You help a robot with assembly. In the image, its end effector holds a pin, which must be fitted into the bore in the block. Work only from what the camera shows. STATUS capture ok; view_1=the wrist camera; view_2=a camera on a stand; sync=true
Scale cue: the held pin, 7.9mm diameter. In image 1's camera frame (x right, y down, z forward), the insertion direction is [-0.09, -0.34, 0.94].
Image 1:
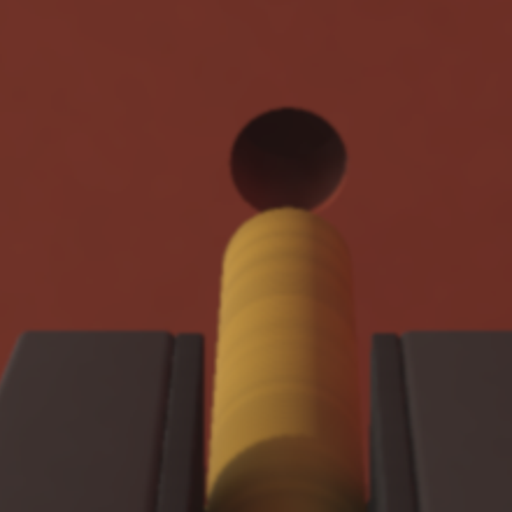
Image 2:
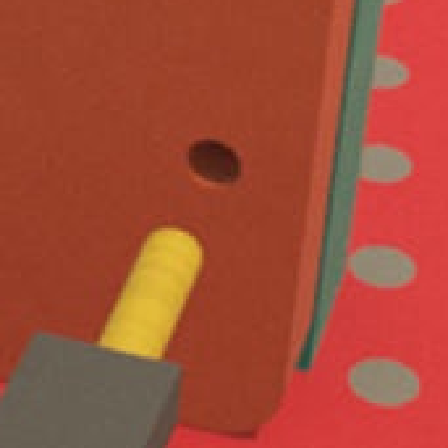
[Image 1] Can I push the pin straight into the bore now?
Yes. It's lined up and straight, so slide it straight in.
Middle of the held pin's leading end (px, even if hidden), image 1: [288, 266]
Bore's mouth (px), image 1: [288, 163]
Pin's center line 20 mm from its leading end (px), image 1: [287, 393]
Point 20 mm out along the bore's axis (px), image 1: [288, 263]
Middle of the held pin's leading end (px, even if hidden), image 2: [174, 250]
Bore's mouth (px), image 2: [213, 164]
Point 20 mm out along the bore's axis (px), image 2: [175, 247]
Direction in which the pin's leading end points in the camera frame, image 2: [0.34, -0.54, 0.77]
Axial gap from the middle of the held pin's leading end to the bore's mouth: 20.7 mm
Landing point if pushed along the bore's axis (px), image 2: [213, 164]
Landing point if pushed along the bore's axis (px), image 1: [288, 163]
